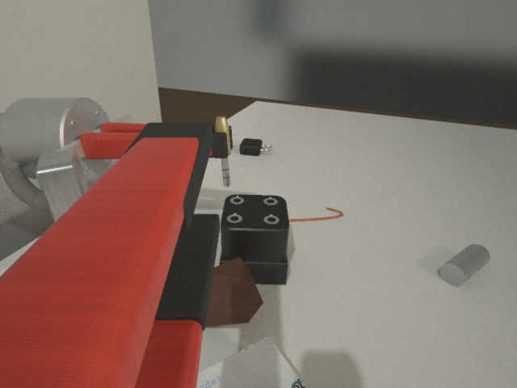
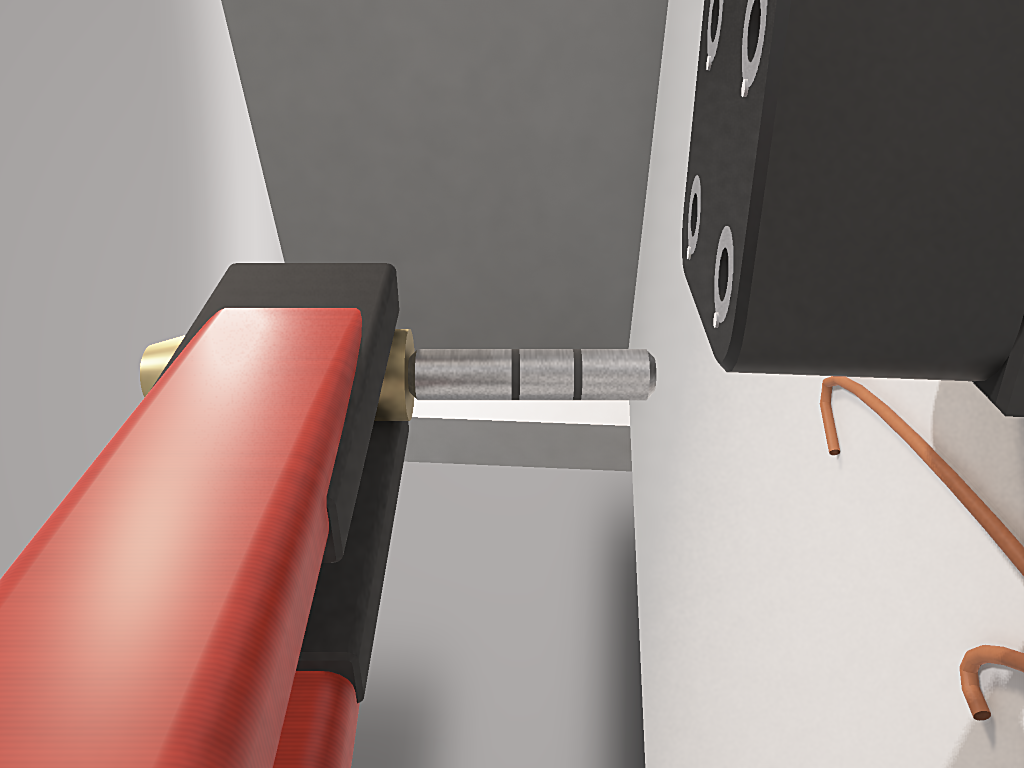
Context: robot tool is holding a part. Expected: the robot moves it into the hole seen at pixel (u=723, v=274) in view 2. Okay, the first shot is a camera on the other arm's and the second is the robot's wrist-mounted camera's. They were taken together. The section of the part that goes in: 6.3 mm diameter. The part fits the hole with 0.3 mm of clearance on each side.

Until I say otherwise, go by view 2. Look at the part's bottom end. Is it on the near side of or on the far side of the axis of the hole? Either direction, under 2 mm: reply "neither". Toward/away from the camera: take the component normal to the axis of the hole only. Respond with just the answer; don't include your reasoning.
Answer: near side
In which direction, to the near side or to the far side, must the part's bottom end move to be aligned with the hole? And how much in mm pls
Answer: far side, 5 mm
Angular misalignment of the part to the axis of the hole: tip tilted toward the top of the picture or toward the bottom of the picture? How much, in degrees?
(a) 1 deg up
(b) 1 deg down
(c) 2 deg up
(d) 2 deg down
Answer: c
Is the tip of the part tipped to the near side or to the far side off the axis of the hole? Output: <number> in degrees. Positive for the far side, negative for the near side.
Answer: +3
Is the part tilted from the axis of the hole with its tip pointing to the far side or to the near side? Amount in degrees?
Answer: far side, 3 deg
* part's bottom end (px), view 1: [227, 185]
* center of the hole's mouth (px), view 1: [237, 200]
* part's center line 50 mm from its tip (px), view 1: [222, 131]
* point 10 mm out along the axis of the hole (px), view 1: [237, 190]
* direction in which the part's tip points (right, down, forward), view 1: [0.04, 0.88, 0.47]
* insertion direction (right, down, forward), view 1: [-0.03, 0.88, 0.48]
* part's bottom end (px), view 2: [653, 374]
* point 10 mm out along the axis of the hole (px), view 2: [644, 272]
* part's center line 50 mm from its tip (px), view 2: [247, 374]
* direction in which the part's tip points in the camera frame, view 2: [1.00, 0.00, 0.00]
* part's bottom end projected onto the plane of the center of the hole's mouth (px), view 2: [726, 377]
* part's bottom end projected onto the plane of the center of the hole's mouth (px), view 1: [227, 194]
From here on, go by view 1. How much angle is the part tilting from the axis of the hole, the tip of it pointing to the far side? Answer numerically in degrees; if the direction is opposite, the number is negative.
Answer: -1
